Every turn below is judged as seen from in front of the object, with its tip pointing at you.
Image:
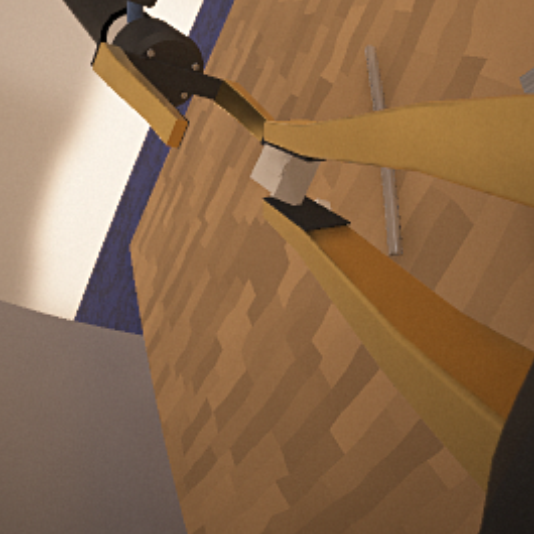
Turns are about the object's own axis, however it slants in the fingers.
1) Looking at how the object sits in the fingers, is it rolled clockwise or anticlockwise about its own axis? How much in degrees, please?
26° anticlockwise
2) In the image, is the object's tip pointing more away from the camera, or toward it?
Away
